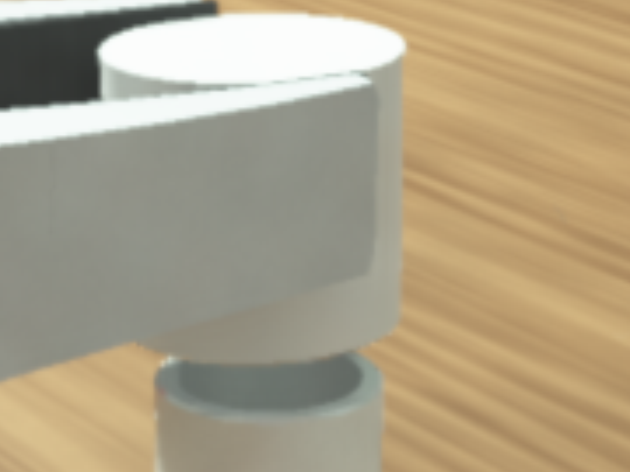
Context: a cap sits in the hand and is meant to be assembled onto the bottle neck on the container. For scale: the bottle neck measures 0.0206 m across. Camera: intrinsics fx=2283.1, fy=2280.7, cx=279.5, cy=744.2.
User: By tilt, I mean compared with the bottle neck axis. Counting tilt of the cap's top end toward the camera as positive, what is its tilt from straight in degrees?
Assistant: -2°

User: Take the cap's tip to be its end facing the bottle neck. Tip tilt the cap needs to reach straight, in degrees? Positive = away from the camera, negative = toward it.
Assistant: +2°

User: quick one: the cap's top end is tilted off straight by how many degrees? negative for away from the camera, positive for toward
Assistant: -2°

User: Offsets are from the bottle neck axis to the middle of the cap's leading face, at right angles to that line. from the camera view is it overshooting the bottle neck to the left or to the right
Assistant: to the left
